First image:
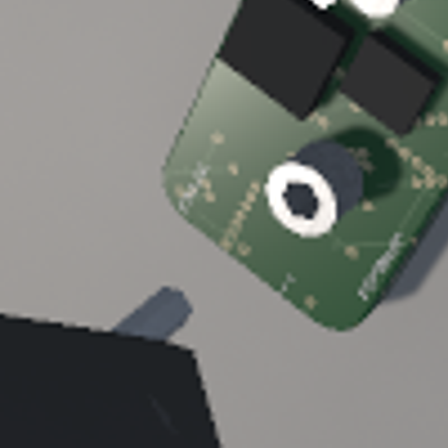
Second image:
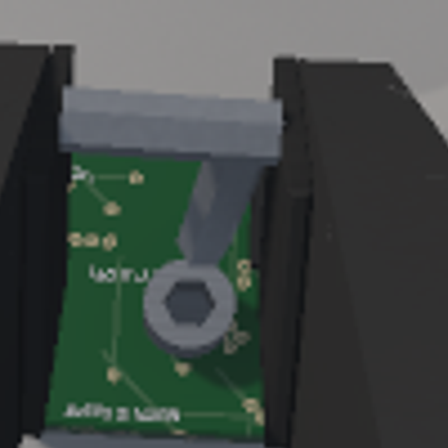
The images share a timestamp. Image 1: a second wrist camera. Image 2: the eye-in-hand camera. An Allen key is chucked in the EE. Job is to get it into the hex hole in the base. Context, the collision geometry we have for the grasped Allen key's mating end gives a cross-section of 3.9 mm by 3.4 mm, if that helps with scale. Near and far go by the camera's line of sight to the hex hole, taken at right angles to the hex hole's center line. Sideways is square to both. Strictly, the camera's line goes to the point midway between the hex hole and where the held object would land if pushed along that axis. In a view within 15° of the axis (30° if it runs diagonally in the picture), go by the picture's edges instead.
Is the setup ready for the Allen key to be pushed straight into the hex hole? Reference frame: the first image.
Yes. It's lined up and straight, so guide it straight in.
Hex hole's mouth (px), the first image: (301, 200)
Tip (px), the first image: (176, 303)
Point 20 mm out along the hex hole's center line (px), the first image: (188, 296)
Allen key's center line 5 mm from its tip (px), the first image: (144, 330)
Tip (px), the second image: (203, 244)
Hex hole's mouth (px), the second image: (189, 302)
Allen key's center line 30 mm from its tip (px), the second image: (245, 133)
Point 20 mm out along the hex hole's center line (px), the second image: (201, 253)
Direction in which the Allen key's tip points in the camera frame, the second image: [-0.08, 0.46, 0.89]
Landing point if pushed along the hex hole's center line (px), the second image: (189, 299)
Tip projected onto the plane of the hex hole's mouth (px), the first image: (299, 198)
